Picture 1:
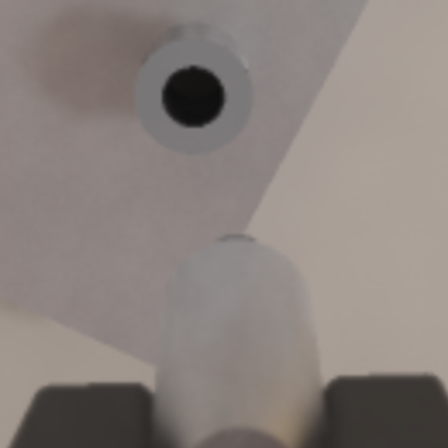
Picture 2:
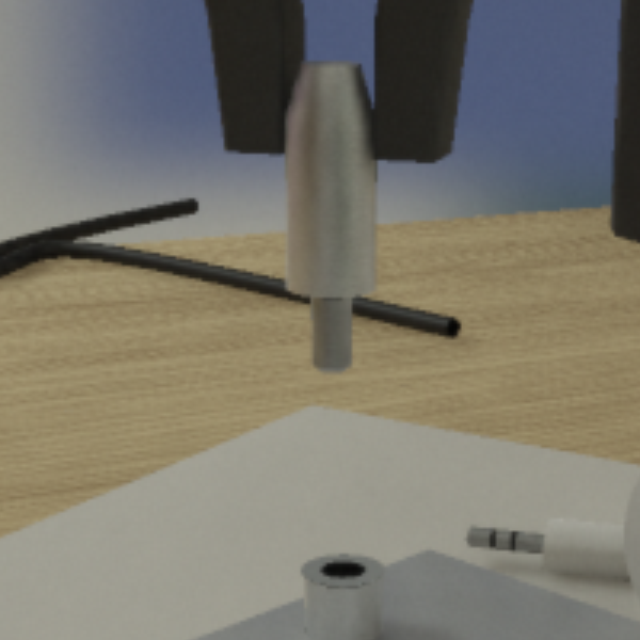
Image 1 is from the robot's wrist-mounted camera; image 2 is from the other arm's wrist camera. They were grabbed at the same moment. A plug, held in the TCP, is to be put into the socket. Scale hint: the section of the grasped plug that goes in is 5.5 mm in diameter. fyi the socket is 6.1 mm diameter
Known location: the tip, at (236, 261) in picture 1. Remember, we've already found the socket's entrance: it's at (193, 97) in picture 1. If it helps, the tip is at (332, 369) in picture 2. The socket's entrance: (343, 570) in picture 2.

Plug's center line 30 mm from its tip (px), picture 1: (239, 416)
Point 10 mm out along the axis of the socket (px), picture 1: (191, 125)
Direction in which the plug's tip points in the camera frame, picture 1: [-0.01, -0.34, 0.94]
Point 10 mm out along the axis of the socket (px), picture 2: (343, 500)
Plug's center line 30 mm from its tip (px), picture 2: (331, 141)
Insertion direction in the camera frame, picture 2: [-0.02, 0.94, 0.35]
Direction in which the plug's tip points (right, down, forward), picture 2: [-0.02, 0.94, 0.35]
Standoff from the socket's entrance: 26 mm
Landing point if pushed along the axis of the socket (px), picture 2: (333, 548)
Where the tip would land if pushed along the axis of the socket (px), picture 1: (234, 169)
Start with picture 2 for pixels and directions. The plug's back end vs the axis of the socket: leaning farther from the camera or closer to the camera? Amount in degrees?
0 degrees
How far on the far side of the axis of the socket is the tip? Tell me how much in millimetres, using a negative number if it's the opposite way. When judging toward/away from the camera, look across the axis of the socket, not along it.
+8
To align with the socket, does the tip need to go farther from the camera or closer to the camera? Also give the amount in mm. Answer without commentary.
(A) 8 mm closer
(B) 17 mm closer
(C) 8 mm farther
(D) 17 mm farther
A
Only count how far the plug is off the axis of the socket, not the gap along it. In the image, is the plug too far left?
Yes
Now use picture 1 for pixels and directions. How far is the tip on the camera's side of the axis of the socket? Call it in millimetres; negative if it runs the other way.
-7
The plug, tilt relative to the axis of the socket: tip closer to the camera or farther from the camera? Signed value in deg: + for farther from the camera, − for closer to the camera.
0
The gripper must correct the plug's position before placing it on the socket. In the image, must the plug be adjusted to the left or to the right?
To the left
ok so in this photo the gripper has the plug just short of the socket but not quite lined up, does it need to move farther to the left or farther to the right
farther to the left
